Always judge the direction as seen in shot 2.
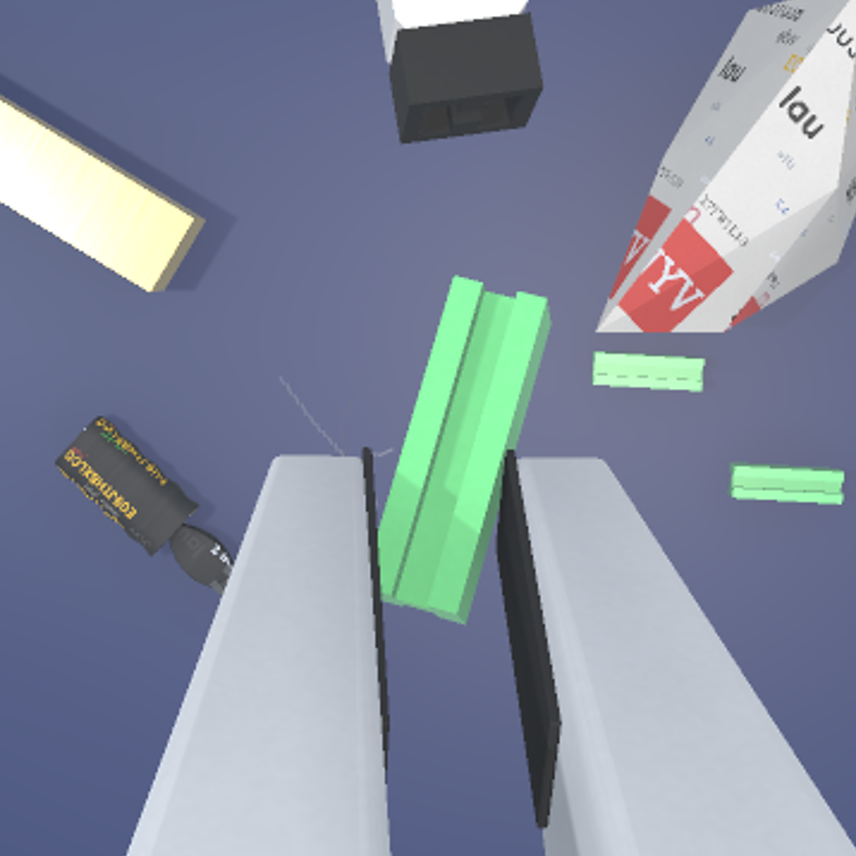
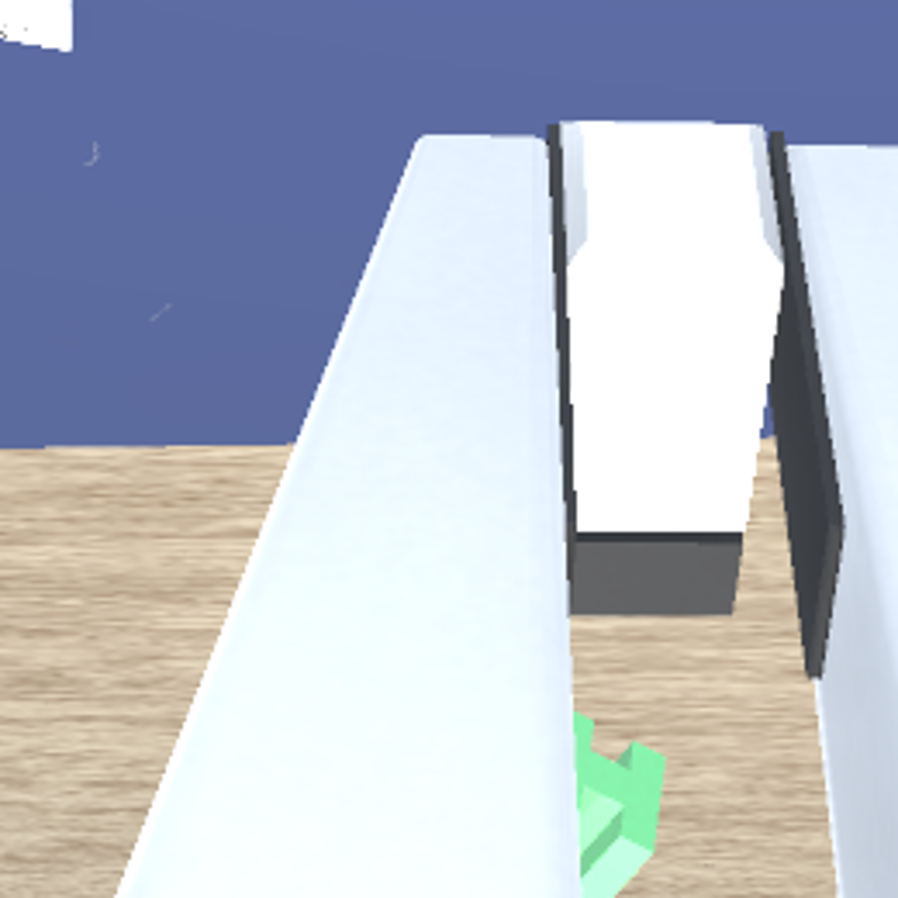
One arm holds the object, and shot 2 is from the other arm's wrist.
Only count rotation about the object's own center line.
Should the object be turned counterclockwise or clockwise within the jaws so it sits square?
Counterclockwise
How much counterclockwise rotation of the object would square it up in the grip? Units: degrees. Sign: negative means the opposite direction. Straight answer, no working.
12
